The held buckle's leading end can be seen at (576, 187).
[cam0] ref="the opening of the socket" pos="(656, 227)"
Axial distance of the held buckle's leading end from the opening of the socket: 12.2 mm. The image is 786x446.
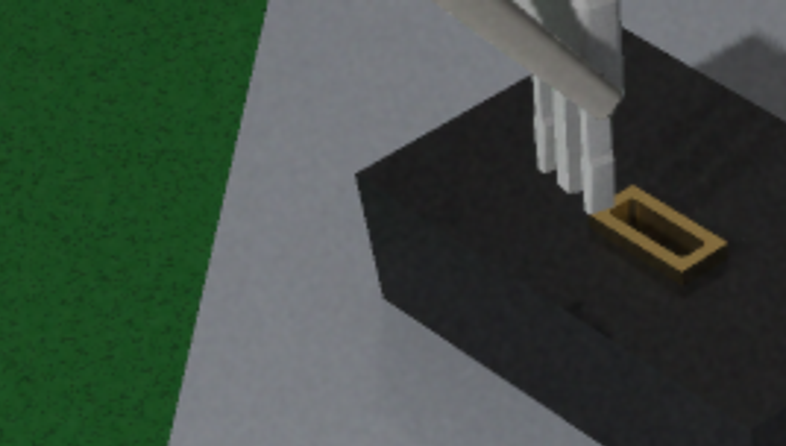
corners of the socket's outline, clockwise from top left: (606, 212), (631, 196), (707, 243), (682, 259)
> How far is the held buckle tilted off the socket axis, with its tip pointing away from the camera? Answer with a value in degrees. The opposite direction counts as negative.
-4
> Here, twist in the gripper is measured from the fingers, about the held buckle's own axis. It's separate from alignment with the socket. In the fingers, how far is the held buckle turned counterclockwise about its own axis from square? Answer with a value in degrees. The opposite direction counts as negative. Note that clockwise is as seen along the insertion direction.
11
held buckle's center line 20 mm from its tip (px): (570, 75)
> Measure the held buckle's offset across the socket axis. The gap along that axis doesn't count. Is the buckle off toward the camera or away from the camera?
toward the camera
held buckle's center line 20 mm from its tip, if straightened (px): (559, 81)
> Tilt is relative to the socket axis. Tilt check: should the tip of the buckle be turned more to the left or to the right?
right
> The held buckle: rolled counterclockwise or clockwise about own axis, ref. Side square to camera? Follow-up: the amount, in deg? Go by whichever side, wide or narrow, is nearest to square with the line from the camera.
29° counterclockwise
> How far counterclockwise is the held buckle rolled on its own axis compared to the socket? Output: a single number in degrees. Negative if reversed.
-9
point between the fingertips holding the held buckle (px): (578, 76)
